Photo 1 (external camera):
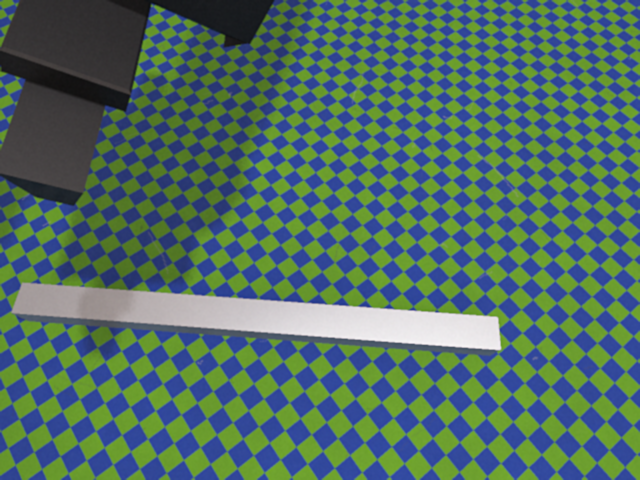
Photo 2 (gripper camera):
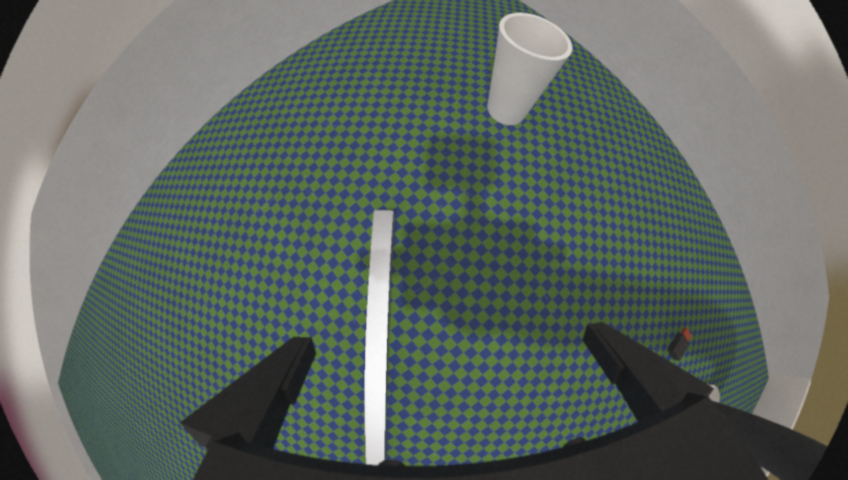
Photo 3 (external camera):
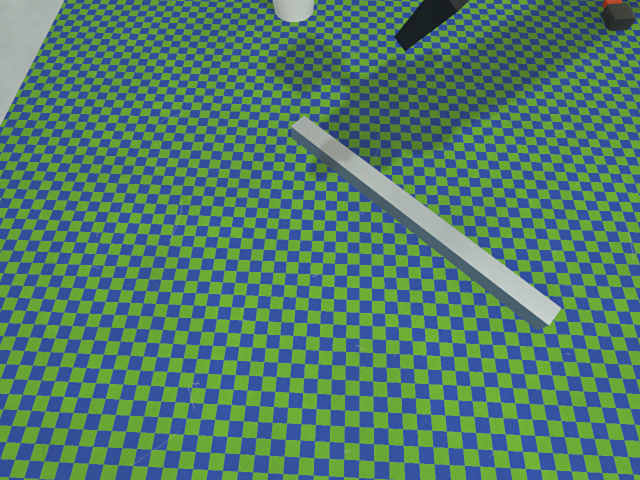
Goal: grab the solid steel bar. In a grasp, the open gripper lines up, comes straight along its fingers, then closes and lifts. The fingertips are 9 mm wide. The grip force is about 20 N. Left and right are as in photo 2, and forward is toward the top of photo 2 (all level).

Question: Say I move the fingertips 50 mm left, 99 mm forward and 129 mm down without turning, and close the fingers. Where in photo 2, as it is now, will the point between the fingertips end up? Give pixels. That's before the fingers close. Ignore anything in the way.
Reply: (381, 200)

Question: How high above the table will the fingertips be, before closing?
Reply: 20 mm

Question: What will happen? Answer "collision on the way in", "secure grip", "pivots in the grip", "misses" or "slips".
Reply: misses
